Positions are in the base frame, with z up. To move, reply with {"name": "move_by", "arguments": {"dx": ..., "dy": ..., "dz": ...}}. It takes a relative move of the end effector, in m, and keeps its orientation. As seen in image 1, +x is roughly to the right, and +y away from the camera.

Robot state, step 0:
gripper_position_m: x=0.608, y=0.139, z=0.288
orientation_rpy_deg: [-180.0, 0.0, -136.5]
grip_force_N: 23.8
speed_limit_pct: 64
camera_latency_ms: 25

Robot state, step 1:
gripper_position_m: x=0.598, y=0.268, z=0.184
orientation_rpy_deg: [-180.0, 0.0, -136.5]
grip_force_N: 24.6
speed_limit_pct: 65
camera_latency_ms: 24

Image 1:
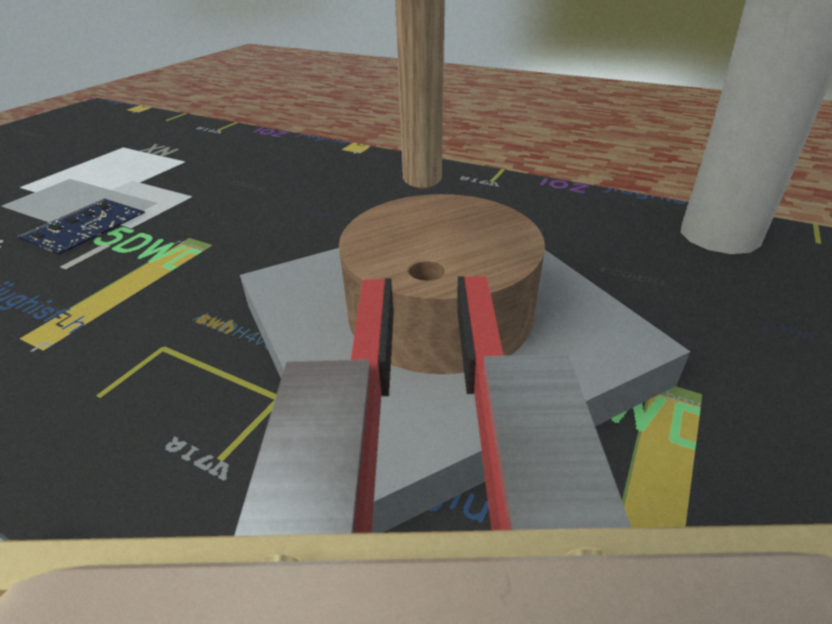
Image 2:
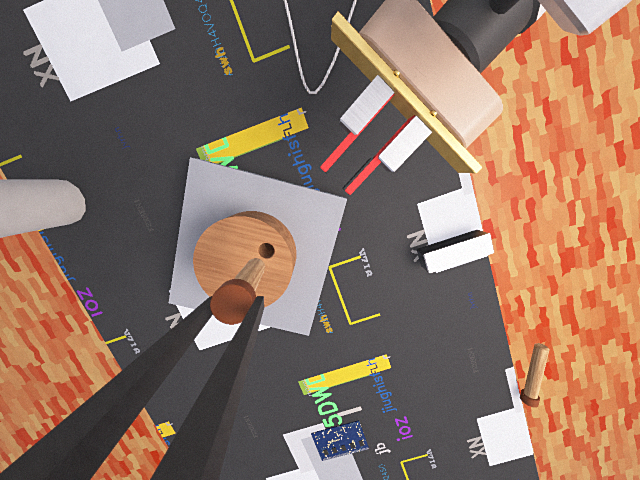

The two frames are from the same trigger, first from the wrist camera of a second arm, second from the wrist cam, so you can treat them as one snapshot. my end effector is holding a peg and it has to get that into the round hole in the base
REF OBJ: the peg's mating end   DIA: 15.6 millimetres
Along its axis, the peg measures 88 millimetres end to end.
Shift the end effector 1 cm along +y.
{"name": "move_by", "arguments": {"dx": 0.000, "dy": 0.010, "dz": 0.000}}

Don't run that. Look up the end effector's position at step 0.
x=0.608, y=0.139, z=0.288
